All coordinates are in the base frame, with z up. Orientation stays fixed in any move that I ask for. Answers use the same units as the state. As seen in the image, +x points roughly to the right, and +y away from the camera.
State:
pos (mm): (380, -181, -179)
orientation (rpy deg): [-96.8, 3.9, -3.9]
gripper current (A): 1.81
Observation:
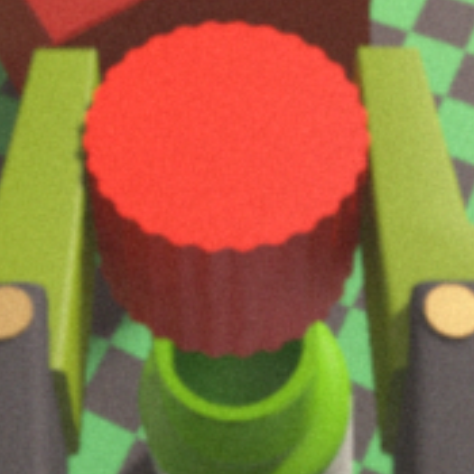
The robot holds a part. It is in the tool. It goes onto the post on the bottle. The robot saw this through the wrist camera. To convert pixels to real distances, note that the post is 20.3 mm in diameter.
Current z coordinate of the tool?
-179

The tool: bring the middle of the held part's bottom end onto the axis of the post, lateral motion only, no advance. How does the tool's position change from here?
(-1, 0, 0)

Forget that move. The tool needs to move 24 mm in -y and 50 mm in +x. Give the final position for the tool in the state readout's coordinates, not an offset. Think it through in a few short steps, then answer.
Now at (380, -181, -179)
Move by (50, -24, 0)
x: 380 + 50 = 430
y: -181 - 24 = -205
z: -179 + 0 = -179
Answer: (430, -205, -179)
